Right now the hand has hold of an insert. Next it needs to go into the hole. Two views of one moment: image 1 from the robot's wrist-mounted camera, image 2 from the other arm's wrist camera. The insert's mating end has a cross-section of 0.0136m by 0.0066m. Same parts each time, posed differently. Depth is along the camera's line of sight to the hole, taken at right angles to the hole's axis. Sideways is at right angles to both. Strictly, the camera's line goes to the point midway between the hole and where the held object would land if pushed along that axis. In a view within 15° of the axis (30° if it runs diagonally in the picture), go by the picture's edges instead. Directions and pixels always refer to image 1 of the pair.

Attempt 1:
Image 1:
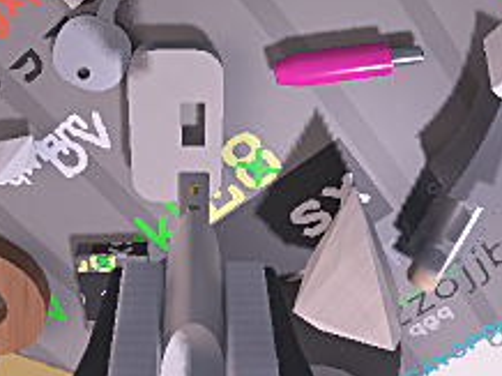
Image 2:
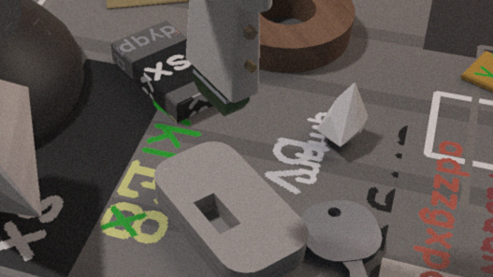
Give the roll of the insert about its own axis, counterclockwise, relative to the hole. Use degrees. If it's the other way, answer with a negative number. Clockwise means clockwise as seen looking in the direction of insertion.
0
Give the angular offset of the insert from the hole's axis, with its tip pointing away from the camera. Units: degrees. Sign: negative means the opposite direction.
0
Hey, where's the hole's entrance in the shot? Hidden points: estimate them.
(193, 124)
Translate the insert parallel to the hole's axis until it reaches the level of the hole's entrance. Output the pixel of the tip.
(193, 124)
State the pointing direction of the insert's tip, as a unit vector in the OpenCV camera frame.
[0.00, -0.51, 0.86]

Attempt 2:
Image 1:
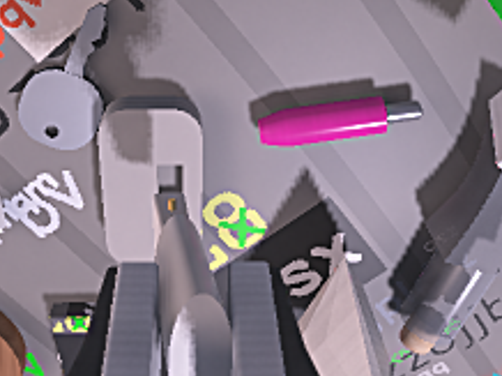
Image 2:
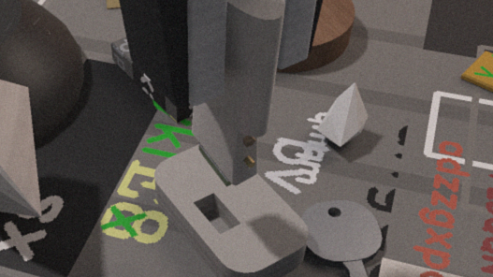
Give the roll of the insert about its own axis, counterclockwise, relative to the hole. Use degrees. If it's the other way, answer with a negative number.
0
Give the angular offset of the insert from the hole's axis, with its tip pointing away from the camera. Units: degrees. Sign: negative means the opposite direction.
11
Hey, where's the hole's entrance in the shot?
(170, 187)
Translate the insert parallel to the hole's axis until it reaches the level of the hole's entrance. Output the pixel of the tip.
(169, 181)
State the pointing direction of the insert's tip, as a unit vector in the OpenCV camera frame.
[-0.13, -0.35, 0.93]

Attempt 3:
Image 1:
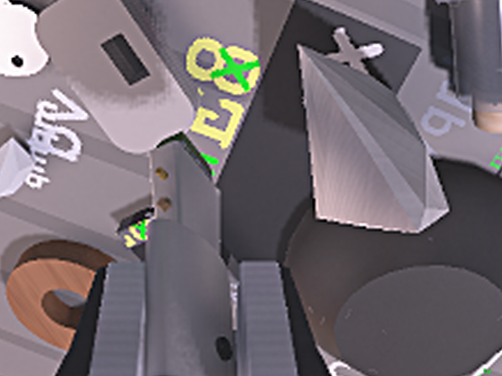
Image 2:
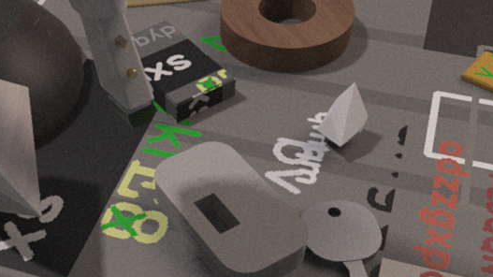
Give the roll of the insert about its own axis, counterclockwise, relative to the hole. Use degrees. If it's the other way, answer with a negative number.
-4
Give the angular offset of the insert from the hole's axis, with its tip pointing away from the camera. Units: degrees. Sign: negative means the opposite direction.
-5
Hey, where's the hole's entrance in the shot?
(125, 59)
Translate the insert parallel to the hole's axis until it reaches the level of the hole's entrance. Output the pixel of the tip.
(205, 91)
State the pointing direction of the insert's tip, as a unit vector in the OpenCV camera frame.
[-0.04, -0.75, 0.66]

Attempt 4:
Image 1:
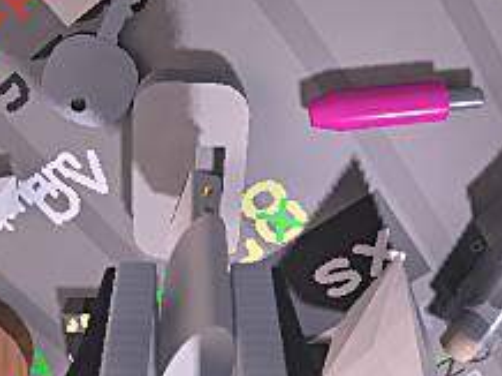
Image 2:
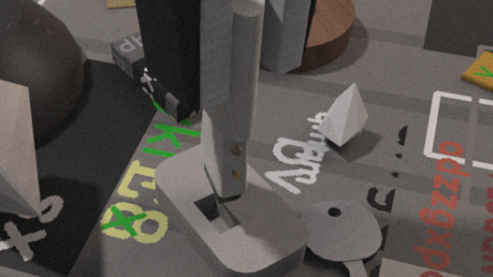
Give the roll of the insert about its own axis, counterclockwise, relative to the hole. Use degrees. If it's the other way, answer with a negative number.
-15
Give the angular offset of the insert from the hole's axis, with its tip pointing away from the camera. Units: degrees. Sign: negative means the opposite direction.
0
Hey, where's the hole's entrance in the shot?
(209, 172)
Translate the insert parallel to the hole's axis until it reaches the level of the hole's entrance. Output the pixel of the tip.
(193, 183)
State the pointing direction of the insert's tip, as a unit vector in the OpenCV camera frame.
[0.00, -0.51, 0.86]

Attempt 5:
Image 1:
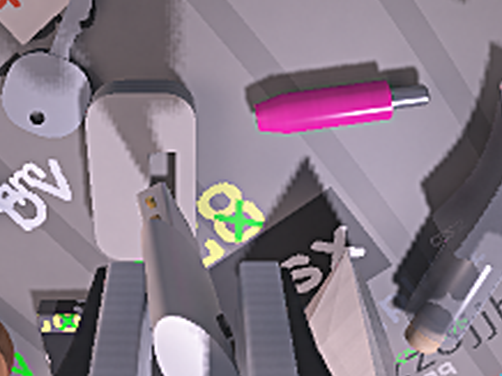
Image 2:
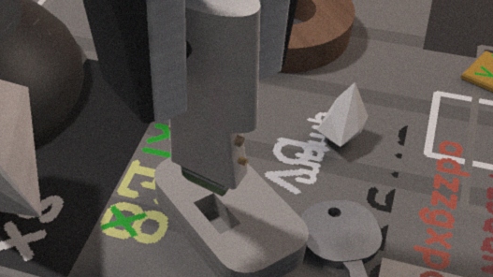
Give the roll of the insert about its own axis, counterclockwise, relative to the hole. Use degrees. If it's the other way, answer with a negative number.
25
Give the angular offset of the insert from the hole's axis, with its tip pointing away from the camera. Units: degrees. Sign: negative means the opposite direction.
6
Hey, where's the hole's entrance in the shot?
(162, 177)
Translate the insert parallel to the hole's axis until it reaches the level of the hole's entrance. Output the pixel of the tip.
(167, 184)
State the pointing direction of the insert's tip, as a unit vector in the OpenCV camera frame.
[-0.13, -0.43, 0.90]
